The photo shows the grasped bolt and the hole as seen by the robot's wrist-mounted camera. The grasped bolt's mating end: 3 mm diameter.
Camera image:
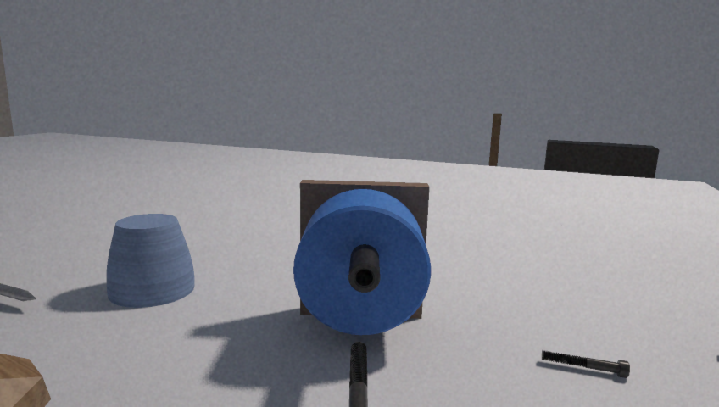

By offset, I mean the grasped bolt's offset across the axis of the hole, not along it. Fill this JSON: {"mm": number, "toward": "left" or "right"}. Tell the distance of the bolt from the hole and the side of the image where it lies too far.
{"mm": 0.8, "toward": "left"}

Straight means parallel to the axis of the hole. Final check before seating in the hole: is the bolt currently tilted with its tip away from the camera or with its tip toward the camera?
It is tilted with its tip 2° toward the camera.
